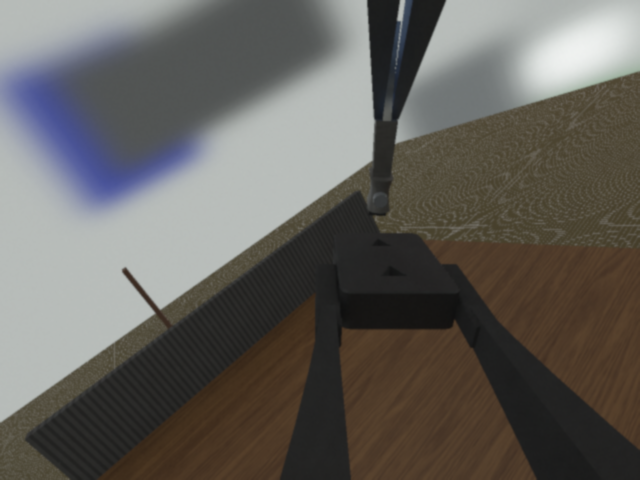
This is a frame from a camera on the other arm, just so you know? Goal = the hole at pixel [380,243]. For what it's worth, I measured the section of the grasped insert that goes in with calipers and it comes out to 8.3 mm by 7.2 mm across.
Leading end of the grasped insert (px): [377, 213]
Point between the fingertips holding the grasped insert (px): [385, 116]
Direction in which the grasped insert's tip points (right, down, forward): [0.00, 0.87, 0.49]
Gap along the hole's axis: 11 mm
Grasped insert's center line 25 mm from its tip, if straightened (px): [380, 162]
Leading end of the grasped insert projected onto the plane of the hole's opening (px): [375, 235]
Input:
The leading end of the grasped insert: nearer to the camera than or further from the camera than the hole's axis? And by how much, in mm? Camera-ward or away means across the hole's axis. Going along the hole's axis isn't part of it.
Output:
10 mm further
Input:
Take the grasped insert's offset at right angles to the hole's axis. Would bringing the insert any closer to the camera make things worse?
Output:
No
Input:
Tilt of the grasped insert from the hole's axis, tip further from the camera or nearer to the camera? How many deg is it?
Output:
6° further
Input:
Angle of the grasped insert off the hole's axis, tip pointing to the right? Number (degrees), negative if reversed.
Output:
-1
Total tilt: 6°
